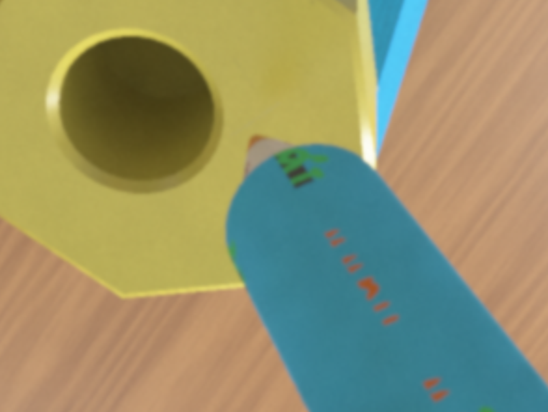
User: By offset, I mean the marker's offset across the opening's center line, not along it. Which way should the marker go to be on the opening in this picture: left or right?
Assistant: left
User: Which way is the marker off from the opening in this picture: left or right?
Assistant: right
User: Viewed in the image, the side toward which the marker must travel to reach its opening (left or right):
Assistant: Left
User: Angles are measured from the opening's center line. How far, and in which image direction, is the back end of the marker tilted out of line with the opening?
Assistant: 16° to the right
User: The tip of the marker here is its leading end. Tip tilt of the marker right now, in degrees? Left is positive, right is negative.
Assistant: +16°
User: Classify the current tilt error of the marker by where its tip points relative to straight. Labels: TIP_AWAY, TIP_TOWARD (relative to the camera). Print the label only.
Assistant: TIP_AWAY
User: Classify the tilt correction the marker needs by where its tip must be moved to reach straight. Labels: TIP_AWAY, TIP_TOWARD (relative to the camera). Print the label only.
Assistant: TIP_TOWARD
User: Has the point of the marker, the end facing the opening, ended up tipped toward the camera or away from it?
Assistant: Away from it
